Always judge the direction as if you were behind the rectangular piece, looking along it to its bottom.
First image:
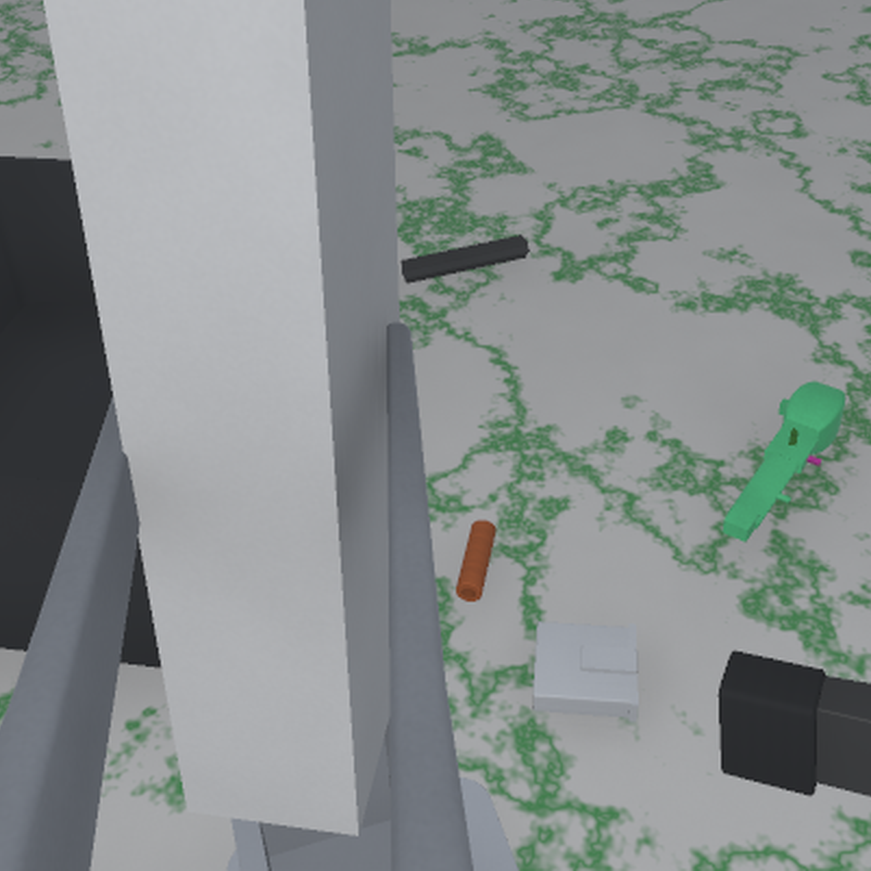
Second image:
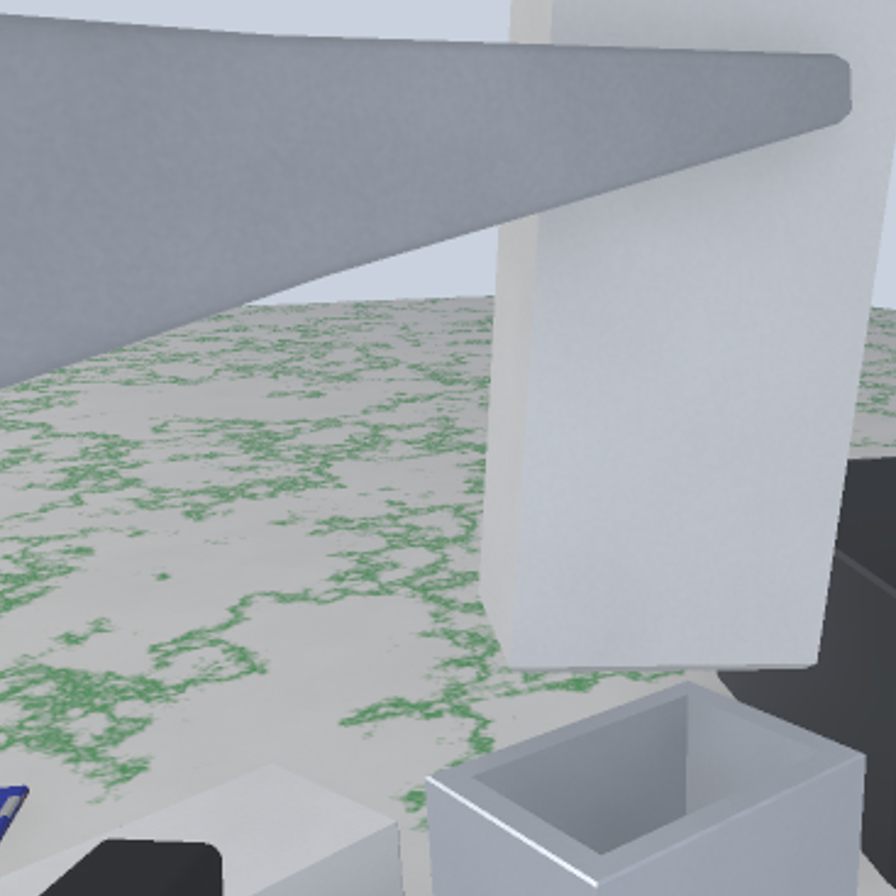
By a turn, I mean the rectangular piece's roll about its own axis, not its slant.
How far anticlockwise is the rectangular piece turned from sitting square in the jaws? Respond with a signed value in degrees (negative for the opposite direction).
-12
